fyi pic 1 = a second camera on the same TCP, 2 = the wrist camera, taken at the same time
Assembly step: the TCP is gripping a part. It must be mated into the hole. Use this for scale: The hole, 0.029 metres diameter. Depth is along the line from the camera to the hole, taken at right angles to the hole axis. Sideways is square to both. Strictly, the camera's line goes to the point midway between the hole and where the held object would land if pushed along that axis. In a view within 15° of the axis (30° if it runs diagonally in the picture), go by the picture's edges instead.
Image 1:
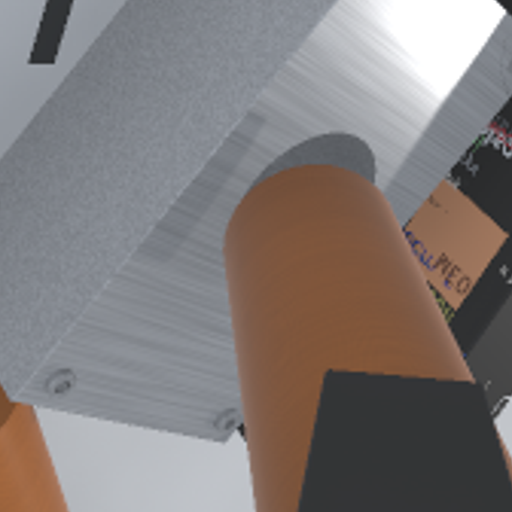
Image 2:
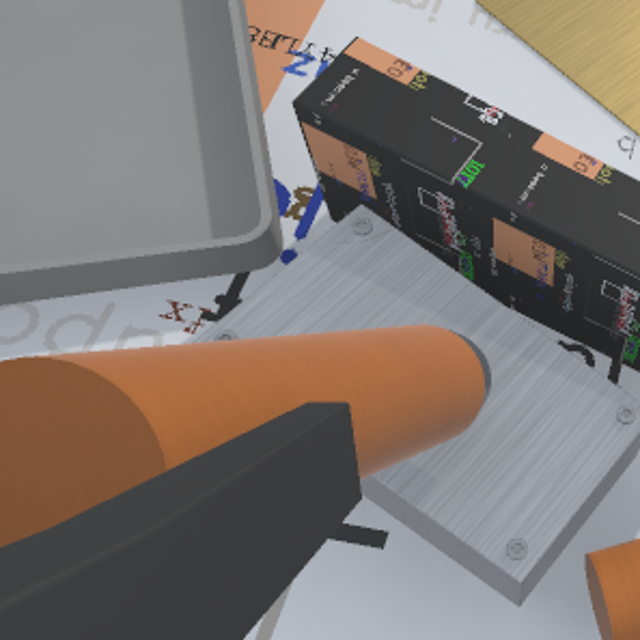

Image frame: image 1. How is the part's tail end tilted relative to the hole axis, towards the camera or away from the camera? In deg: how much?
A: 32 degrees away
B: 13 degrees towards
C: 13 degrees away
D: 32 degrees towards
D

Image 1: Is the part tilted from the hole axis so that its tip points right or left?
right

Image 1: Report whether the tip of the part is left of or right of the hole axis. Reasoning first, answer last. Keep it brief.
Tip at [312, 247], hole at [306, 204]
Gap along the axis ≈ 9.7 mm
Pushed straight in, it lands at [280, 211]
Its miss has a component of 24.2 px left
Scale that way ≈ 6.02 px/mm
Offset = 24.2 / 6.02 = 4.0 mm
Answer: left

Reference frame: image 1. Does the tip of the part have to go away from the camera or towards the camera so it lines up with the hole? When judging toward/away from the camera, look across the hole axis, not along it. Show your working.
Image 1: tip at [312, 247], hole at [306, 204]
Image 2: tip at [424, 384], hole at [430, 380]
Let g be the gap along the axis, d the offset away from image 1's camera, and s the offset to the right in image 1
s ≈ -4.0 mm
In image 1 it looks 5.7 mm out along the axis: 0.8 g + 0.6 d + 0.01 s = 5.7
In image 2 it looks -1.4 mm across the axis (right is positive): 0.9 d - 0.43 s = -1.4
Solving: g = 9.8 mm, d = -3.5 mm
Answer: away
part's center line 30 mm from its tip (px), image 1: [339, 338]
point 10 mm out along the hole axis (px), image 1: [339, 240]
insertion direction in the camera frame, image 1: [-0.59, -0.52, 0.62]
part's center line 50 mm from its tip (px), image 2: [308, 414]
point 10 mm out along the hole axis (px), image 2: [426, 363]
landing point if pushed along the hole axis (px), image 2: [428, 399]
